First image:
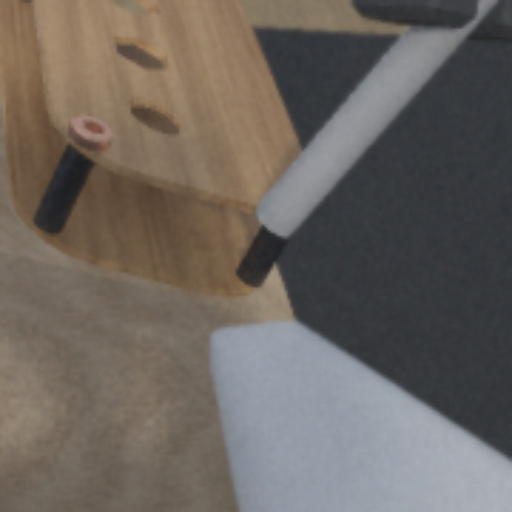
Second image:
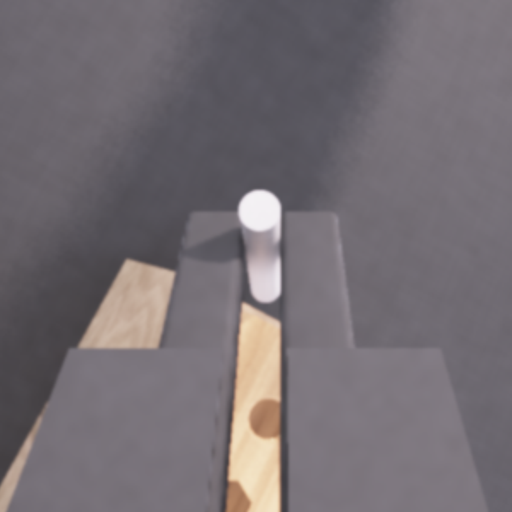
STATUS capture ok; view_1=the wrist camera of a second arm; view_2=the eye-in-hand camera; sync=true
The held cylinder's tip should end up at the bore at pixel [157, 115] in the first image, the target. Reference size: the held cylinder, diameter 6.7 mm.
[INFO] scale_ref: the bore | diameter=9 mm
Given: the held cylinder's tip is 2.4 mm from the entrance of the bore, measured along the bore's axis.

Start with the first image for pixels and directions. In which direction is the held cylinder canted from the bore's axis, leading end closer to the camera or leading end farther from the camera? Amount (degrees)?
farther, 1°
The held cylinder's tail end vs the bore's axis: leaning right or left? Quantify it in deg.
right, 10°
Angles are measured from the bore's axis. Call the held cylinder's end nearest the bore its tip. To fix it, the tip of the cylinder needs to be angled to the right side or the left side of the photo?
It needs to be angled to the right side.
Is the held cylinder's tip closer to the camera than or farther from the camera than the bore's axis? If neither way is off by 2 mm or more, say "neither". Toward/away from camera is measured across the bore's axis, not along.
closer
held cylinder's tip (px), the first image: (274, 220)
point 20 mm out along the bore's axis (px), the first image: (209, 11)
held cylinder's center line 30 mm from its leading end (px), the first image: (400, 74)
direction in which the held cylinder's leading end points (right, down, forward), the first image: [-0.54, 0.69, 0.49]
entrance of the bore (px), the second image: (268, 419)
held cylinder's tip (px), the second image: (265, 287)
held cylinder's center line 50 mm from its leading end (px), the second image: (261, 232)
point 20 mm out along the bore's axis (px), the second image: (276, 427)
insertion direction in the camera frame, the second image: [-0.09, 0.21, 0.97]
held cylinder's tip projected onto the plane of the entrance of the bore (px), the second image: (265, 288)
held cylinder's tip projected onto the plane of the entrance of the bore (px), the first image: (267, 232)
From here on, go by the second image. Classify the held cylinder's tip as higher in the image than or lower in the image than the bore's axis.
higher
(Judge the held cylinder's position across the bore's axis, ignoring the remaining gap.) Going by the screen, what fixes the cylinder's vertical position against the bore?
Bring it lower
